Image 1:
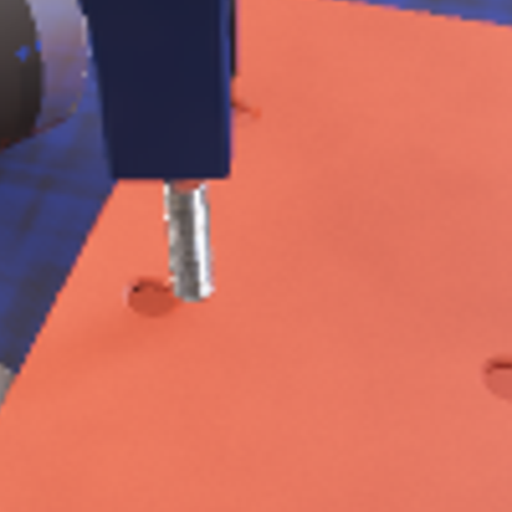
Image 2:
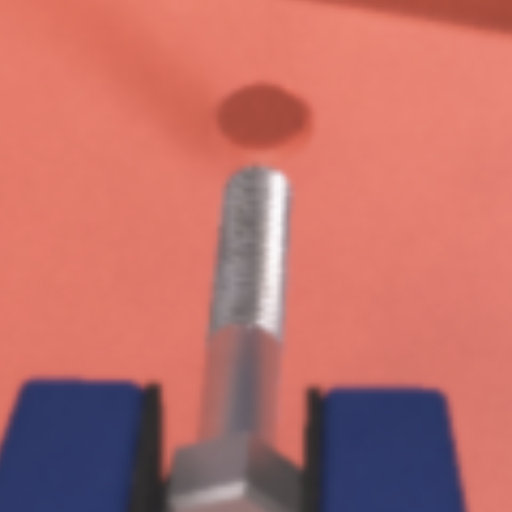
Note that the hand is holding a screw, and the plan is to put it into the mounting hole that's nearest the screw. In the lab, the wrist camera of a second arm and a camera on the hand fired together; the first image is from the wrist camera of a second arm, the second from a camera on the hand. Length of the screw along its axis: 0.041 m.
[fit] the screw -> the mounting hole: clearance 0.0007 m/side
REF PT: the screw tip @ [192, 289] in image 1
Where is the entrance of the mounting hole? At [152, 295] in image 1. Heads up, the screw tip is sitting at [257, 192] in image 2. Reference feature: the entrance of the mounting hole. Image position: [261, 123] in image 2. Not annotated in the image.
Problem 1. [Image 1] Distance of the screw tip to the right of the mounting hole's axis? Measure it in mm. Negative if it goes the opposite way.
5.6
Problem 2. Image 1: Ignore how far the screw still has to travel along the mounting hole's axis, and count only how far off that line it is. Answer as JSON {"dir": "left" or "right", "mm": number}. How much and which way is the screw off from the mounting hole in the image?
{"dir": "right", "mm": 5.6}
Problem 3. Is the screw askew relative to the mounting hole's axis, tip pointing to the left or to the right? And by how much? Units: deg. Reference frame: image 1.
right, 6°
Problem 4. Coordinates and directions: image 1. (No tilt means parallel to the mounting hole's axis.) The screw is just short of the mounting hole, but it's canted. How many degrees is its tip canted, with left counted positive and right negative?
-6°
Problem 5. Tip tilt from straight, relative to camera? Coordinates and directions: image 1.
3° away from the camera.
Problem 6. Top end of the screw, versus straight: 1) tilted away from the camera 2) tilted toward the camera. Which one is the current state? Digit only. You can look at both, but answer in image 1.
2
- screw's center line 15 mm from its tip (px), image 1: [187, 211]
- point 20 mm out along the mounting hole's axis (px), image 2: [264, 292]
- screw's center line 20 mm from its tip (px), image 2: [244, 345]
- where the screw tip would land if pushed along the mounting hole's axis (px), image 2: [257, 174]
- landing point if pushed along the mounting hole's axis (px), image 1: [191, 300]
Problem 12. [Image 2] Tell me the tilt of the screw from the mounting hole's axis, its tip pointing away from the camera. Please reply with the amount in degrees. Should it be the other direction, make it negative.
6
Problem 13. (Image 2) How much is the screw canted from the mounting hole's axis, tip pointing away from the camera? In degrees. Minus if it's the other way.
6
